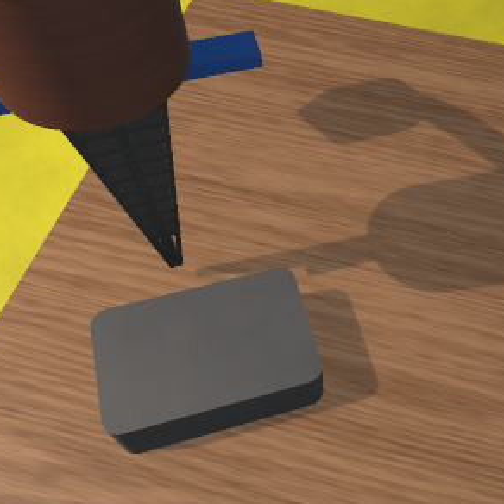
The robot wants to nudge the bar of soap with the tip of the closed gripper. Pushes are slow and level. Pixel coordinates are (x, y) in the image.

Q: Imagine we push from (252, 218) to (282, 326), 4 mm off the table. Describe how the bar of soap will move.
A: It slides, and turns clockwise by about 15° (seen from above).
